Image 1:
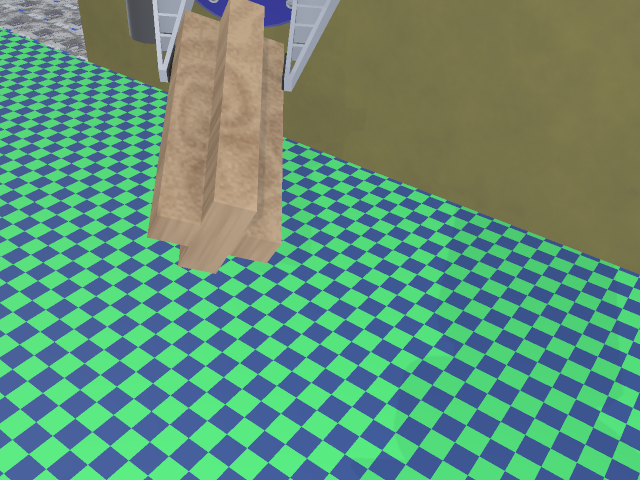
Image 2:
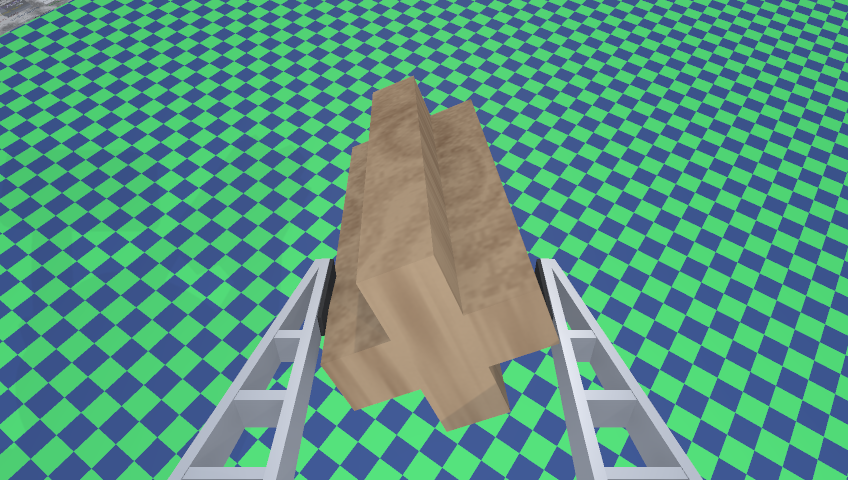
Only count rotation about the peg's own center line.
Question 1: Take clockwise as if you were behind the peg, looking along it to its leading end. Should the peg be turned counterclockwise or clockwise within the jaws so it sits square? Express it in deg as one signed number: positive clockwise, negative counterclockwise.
22
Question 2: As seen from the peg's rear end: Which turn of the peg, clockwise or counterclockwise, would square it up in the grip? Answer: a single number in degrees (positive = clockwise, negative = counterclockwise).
22
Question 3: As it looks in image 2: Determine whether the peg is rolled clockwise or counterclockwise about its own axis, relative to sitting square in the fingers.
counterclockwise
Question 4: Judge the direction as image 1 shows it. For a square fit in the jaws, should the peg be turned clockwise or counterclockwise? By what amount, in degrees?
22° counterclockwise
